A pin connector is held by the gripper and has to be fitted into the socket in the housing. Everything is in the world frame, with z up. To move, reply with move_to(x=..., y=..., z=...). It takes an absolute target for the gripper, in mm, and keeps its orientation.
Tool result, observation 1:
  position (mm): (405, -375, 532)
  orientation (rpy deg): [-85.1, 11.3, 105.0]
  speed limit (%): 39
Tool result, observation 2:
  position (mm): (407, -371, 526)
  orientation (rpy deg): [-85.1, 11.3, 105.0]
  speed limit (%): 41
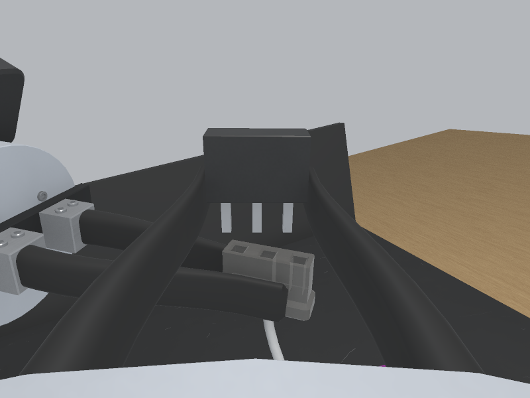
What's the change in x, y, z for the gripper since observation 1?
(2, 4, -6)

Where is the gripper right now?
(407, -371, 526)

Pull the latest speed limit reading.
41%
